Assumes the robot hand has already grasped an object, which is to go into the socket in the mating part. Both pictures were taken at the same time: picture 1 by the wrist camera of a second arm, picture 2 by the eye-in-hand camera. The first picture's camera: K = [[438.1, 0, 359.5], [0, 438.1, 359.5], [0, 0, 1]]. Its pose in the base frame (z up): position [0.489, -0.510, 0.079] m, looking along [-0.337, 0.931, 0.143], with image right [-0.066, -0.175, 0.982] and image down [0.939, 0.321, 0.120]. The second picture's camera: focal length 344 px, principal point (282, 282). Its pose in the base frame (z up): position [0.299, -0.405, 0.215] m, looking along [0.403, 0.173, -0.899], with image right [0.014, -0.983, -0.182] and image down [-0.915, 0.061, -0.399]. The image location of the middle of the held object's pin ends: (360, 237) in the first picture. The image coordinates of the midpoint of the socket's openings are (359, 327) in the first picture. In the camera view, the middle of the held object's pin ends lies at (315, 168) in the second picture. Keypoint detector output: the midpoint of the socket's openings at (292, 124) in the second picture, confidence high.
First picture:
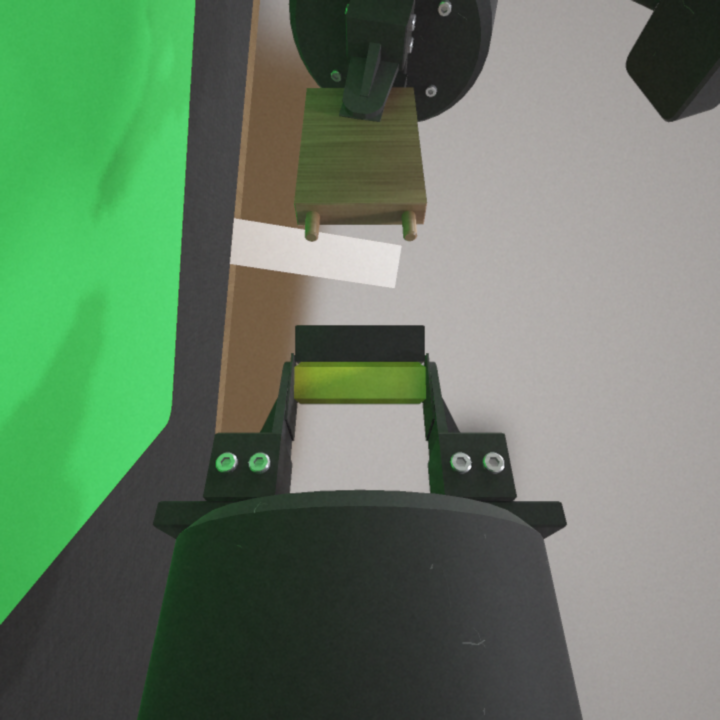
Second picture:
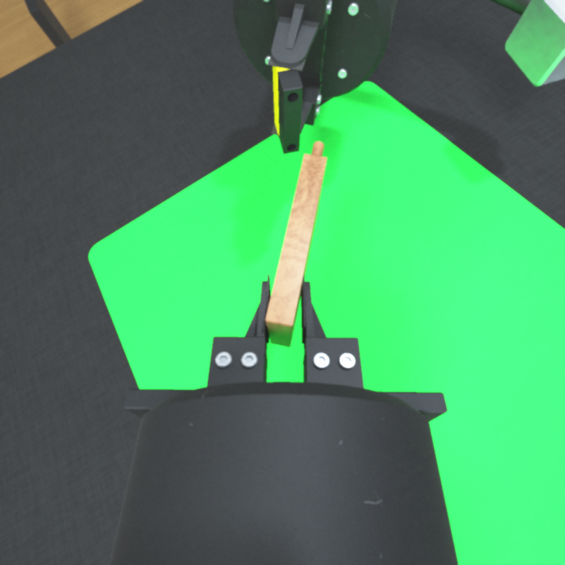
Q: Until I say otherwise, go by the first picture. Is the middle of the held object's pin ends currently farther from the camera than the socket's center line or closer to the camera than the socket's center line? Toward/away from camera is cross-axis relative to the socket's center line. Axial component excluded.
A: closer
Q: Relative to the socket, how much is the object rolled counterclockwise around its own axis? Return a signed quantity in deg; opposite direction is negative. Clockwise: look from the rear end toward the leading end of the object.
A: -0.2
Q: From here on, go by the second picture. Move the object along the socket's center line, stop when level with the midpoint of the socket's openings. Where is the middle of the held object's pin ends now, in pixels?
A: (301, 122)
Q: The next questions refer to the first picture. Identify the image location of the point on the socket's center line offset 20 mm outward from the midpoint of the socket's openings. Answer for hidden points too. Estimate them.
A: (359, 265)
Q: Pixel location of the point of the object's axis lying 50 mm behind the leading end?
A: (360, 140)
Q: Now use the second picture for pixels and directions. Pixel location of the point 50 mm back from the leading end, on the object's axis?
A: (294, 269)
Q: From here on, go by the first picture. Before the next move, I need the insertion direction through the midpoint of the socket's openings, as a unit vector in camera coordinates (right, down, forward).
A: [0.00, 0.99, -0.11]
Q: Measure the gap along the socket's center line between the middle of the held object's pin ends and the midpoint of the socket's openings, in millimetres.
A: 27 mm
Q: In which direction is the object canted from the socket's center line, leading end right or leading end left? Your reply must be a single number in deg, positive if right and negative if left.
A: +0.2
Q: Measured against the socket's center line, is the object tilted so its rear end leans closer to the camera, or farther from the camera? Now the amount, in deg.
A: farther, 24.5°
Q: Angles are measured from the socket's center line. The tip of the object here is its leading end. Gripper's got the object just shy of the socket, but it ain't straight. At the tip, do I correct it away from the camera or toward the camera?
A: Away
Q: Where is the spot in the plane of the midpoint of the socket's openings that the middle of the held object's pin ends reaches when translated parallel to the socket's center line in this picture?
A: (360, 324)
